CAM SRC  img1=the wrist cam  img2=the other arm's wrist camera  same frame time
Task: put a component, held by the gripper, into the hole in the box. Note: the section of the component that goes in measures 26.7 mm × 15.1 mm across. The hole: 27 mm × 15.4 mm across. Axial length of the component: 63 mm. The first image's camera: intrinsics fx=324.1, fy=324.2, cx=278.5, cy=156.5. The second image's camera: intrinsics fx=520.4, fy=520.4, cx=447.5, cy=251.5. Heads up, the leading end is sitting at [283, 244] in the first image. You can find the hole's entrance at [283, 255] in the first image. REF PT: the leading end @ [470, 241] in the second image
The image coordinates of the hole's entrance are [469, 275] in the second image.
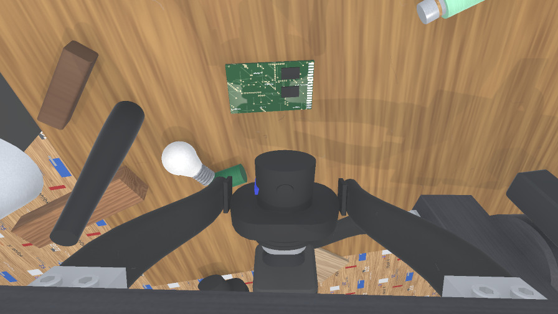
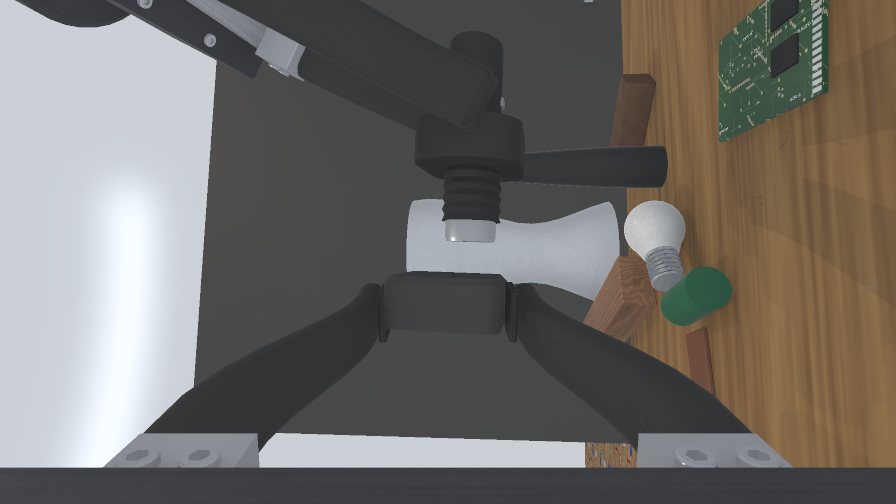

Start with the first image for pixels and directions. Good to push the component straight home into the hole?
Yes. It's lined up and straight, so slide it straight in.
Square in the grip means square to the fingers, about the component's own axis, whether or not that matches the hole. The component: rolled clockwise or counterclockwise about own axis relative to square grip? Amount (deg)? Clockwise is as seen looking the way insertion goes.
1.3 degrees counterclockwise
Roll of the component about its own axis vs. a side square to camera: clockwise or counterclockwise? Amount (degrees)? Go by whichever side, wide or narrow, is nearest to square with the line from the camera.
1.3 degrees counterclockwise
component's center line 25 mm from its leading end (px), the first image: [284, 215]
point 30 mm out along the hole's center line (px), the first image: [284, 222]
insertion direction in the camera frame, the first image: [0.00, 0.80, 0.60]
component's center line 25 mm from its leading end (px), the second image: [473, 165]
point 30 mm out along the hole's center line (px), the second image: [472, 183]
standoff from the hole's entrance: 11.0 mm
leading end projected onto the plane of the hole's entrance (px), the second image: [469, 275]
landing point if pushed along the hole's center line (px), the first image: [283, 255]
